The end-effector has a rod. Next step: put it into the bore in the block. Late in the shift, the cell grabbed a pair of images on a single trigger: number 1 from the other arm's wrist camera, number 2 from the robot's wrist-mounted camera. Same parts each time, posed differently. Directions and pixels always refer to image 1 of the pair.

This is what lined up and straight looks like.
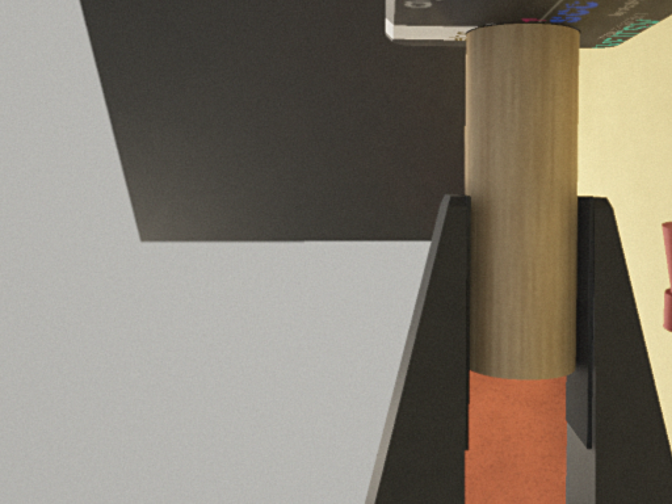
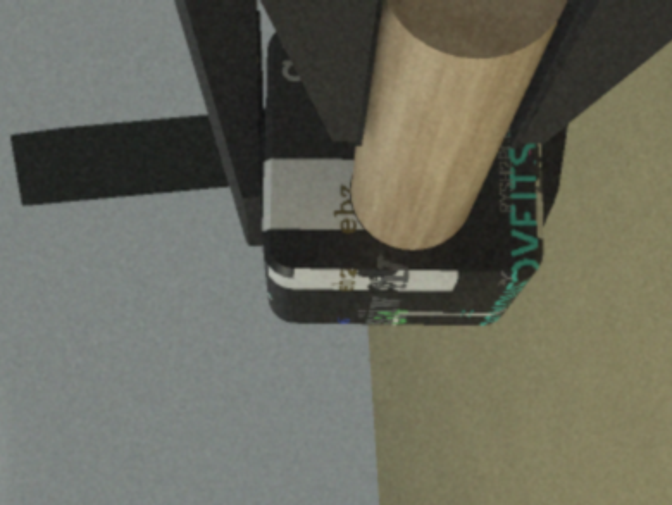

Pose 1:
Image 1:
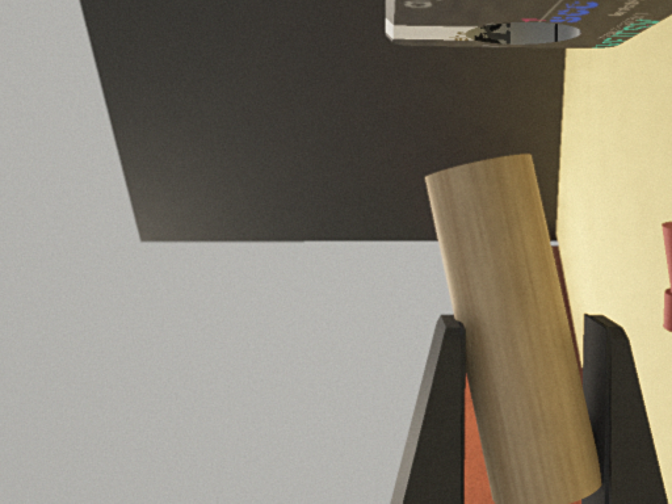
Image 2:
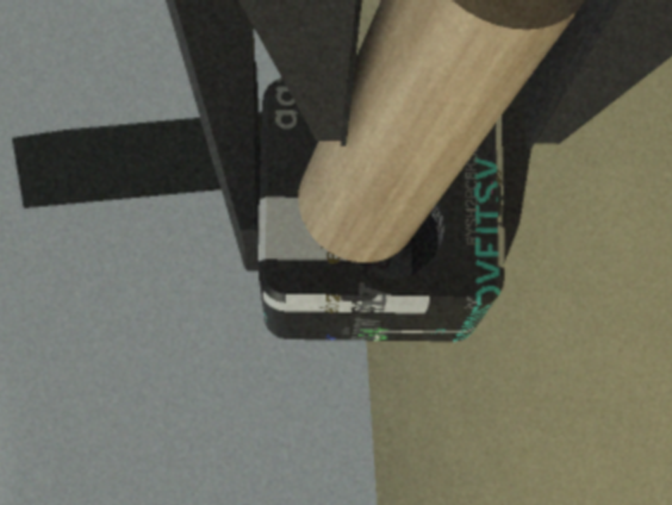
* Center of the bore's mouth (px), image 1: (522, 34)
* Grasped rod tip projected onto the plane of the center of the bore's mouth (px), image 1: (479, 38)
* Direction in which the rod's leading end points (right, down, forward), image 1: [-0.20, -0.98, 0.08]

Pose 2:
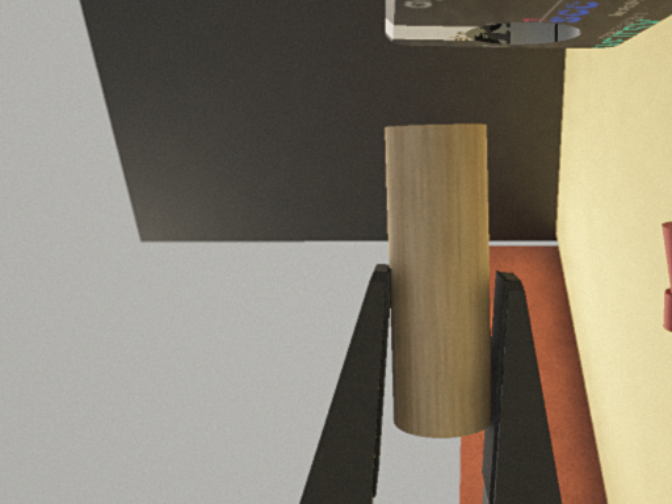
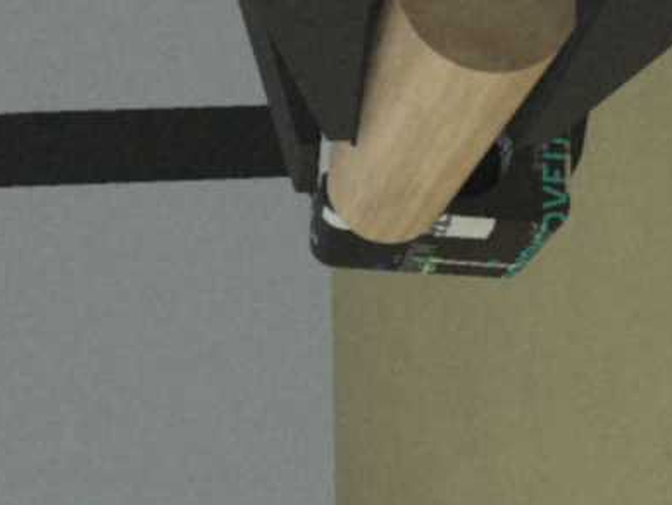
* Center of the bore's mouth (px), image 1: (522, 34)
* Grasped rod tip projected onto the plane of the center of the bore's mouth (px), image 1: (436, 47)
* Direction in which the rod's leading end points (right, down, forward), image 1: [-0.03, -1.00, -0.06]

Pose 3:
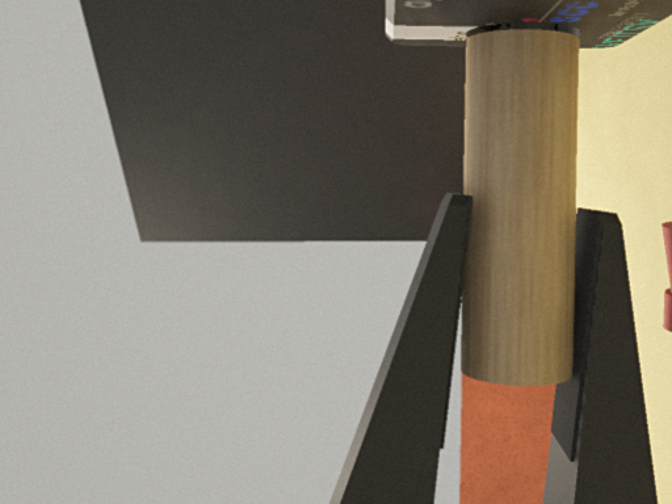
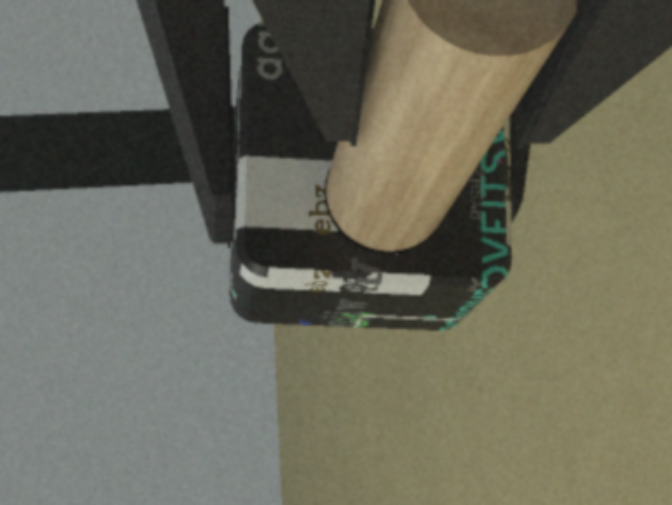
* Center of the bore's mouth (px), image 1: (522, 34)
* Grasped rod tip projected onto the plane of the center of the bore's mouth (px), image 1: (522, 34)
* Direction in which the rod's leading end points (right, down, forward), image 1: [0.02, -1.00, -0.01]

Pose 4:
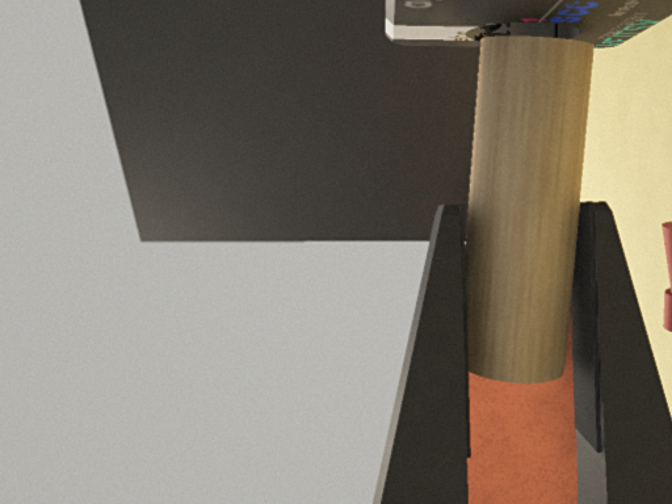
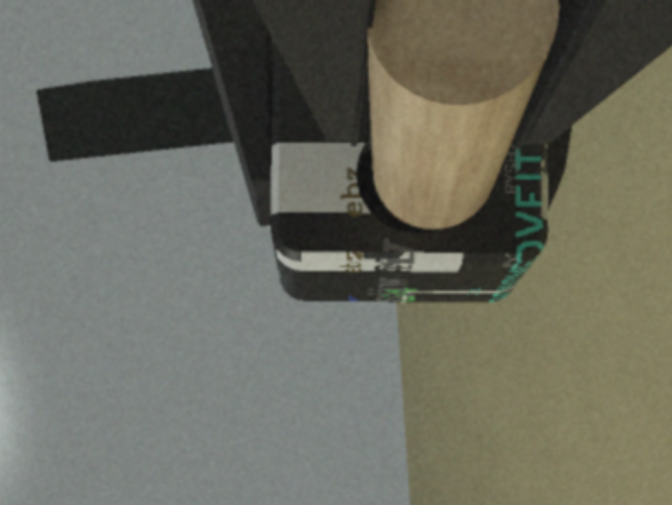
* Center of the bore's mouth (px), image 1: (522, 34)
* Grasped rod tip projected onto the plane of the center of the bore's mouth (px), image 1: (537, 33)
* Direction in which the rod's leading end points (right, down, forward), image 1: [0.07, -0.99, -0.10]
